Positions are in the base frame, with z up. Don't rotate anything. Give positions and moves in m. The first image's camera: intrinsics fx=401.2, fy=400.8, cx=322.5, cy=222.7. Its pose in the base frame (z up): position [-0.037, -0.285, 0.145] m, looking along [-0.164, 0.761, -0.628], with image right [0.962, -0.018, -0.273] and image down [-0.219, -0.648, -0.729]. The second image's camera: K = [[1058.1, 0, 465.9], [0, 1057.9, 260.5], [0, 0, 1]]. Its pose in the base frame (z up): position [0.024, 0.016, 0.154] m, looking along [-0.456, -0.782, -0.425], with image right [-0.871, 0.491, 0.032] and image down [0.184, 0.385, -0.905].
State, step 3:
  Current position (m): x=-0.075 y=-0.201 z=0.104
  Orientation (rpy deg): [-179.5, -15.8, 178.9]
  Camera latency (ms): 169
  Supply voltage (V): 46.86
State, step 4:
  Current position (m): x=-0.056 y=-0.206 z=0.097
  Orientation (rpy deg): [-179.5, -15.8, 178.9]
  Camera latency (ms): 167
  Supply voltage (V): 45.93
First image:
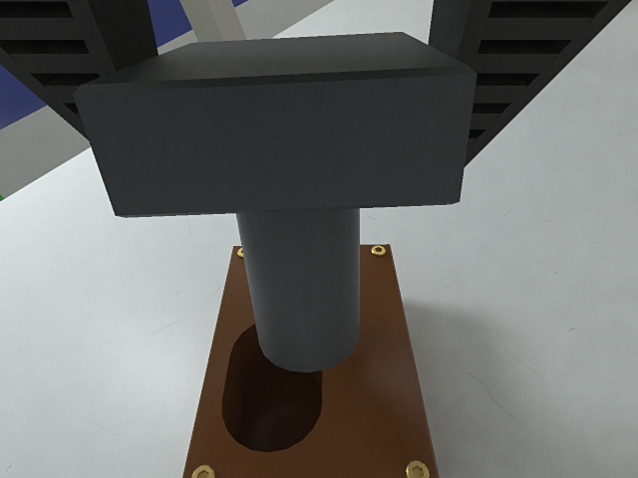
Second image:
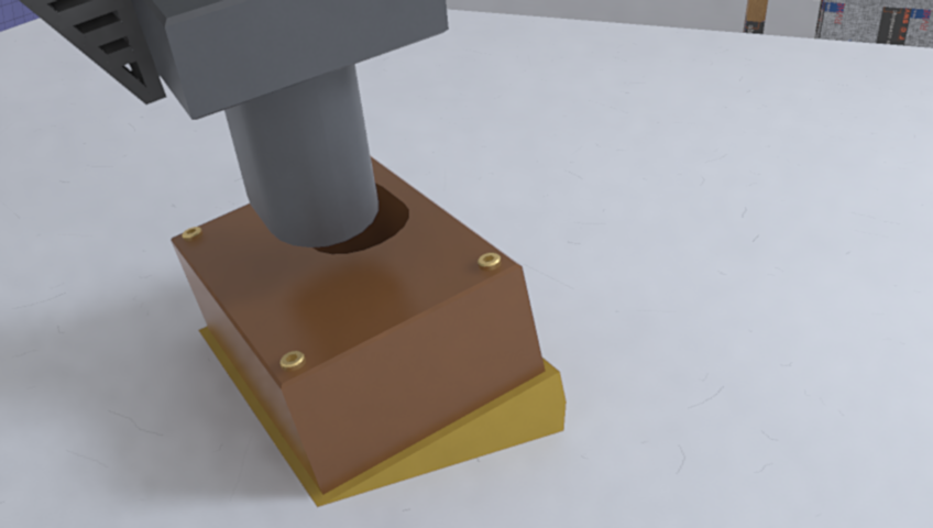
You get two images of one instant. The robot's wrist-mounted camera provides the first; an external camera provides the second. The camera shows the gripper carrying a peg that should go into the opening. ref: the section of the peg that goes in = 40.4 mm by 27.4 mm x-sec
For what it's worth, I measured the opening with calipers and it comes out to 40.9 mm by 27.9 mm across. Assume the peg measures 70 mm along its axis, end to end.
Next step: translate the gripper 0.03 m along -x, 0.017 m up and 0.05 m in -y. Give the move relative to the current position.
x=-0.030 y=-0.050 z=0.017
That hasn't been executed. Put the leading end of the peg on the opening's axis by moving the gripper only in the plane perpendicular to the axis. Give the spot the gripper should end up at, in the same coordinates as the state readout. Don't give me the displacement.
x=-0.066 y=-0.217 z=0.100
